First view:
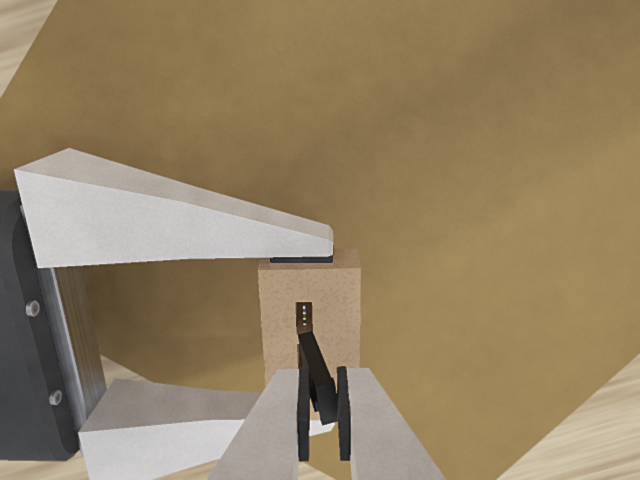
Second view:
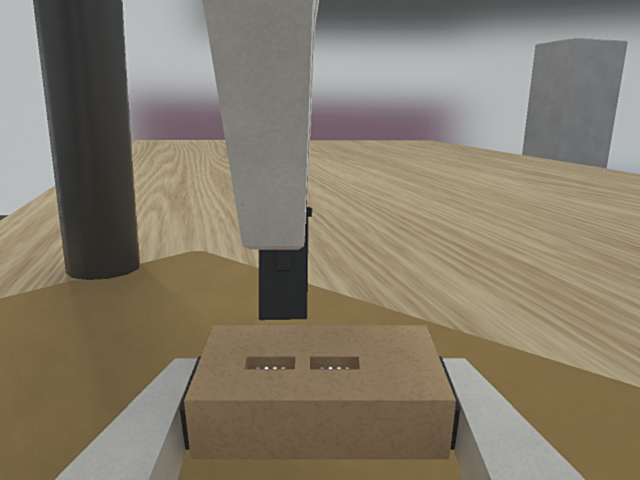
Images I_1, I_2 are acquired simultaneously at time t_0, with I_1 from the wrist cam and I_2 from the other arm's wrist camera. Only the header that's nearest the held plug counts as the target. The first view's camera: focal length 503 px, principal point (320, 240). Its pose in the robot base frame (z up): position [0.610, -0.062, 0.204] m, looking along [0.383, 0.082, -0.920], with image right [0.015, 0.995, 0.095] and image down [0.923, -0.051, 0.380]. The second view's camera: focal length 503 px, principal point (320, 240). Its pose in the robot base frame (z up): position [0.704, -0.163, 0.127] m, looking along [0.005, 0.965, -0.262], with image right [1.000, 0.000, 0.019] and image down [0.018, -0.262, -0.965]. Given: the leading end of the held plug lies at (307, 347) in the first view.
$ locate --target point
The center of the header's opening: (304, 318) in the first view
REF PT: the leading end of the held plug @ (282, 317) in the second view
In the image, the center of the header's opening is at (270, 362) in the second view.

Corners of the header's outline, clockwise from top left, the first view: (295, 302), (312, 301), (313, 334), (296, 334)
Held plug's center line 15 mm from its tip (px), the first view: (319, 378)
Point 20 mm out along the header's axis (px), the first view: (302, 355)
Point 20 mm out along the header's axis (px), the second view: (267, 286)
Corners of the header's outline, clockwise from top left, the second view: (247, 356), (295, 356), (294, 369), (243, 369)
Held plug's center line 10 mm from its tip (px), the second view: (282, 274)
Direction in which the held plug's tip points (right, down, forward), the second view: [-0.02, 0.99, 0.13]
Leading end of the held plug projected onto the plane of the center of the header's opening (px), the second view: (283, 360)
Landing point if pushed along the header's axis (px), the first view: (308, 326)

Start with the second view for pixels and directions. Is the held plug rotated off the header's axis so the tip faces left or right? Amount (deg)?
Left, 2.2 degrees

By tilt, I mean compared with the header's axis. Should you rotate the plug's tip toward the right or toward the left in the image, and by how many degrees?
Toward the right, 2.2°

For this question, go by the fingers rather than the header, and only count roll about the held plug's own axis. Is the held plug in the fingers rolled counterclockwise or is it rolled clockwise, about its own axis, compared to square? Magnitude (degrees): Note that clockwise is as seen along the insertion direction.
Counterclockwise, 6.8 degrees

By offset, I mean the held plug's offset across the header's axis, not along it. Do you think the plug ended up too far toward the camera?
No

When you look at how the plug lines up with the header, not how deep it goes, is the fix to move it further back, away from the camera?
No

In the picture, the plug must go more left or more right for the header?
More left

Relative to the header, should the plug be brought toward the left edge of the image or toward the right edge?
It should be brought toward the left edge.

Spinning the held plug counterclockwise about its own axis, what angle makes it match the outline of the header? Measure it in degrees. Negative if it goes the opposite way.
-6.9

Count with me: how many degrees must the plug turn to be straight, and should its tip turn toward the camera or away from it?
12.7 degrees, away from the camera.

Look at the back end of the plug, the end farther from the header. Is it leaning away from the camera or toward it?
Away
